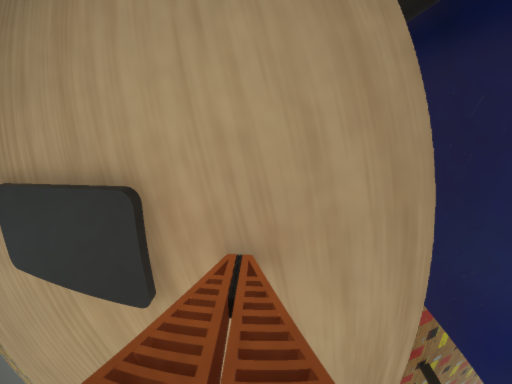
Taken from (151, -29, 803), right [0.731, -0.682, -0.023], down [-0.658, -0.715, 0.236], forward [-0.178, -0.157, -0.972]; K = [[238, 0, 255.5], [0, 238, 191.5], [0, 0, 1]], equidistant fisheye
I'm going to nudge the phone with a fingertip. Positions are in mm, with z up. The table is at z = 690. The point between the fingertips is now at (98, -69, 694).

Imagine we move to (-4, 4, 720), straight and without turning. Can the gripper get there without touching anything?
Yes
